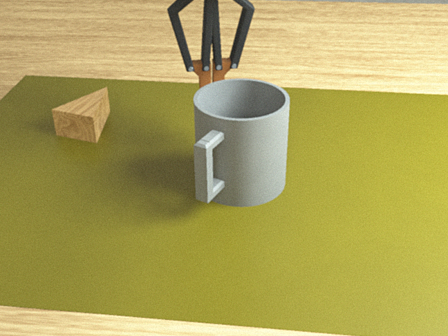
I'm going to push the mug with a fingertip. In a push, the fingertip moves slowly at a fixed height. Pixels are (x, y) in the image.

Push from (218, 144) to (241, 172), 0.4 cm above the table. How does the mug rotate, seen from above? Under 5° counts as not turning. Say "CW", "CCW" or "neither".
CW
